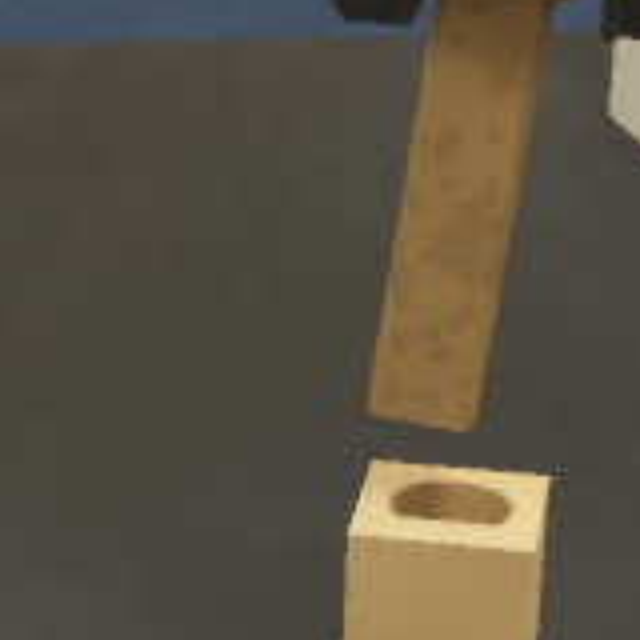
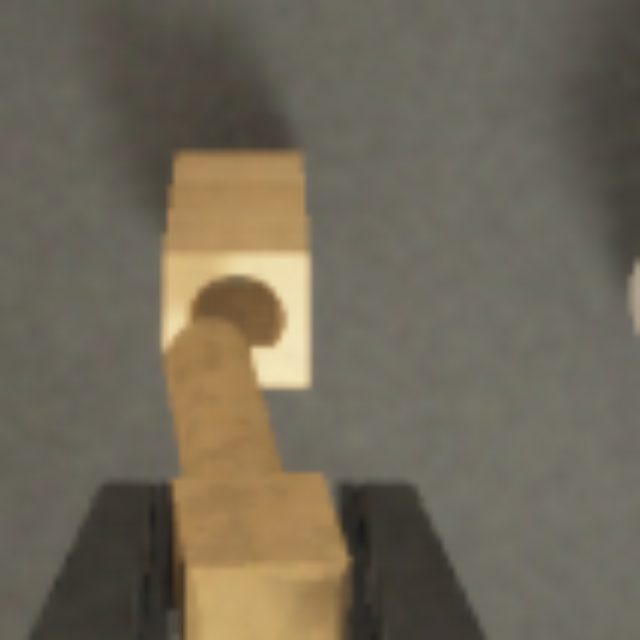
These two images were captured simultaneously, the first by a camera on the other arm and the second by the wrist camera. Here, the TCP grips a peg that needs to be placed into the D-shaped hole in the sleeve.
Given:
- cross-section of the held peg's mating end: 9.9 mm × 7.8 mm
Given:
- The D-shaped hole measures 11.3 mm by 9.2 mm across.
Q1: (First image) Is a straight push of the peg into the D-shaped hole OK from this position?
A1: No. Swing the peg's rear end 6 degrees left, pivoting on its tip. Shift the peg 3.2 mm right and 0.6 mm away from the camera. Then push it straight in.
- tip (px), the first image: (421, 411)
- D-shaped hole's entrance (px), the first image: (451, 504)
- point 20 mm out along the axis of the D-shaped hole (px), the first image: (464, 299)
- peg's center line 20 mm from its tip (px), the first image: (458, 203)
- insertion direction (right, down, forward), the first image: [-0.01, 0.90, 0.44]
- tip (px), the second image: (208, 360)
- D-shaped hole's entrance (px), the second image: (236, 320)
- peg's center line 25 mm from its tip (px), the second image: (229, 460)
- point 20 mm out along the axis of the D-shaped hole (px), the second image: (234, 392)
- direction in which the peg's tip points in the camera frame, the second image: [-0.11, -0.47, 0.88]
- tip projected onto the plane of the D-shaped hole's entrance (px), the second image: (210, 328)
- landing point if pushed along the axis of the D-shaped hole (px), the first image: (416, 505)
